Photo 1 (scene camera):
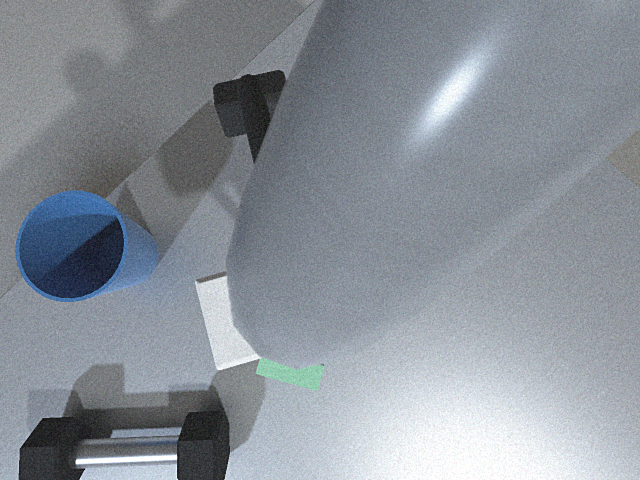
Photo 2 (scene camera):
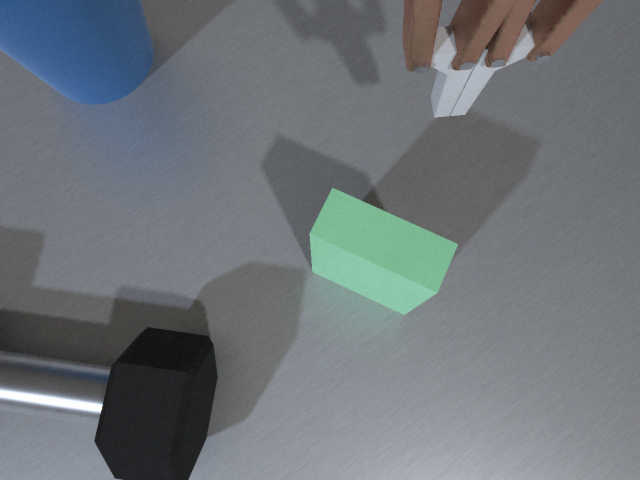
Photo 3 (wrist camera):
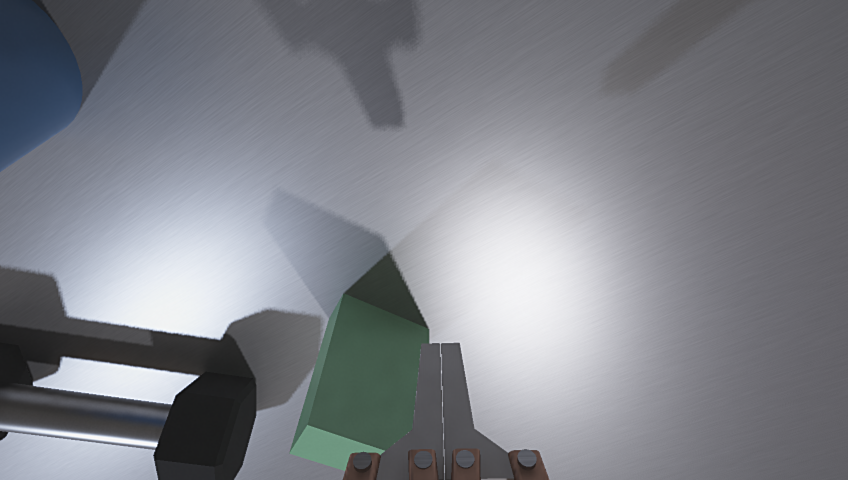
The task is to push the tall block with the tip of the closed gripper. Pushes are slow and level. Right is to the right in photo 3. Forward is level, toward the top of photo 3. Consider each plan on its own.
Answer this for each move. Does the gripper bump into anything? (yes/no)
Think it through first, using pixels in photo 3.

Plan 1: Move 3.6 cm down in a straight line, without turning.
Path of the gripper's tip: (440, 353) to (438, 289)
Height above the table: 7.6 cm to 4.0 cm
Nothing is in the way.
Answer: no

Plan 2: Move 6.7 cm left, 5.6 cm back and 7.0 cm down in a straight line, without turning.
Path of the gripper's tip: (440, 353) to (313, 332)
Height above the table: 7.6 cm to 0.6 cm
After 5.7 cm, a finger hits the tall block at (307, 424).
Answer: yes
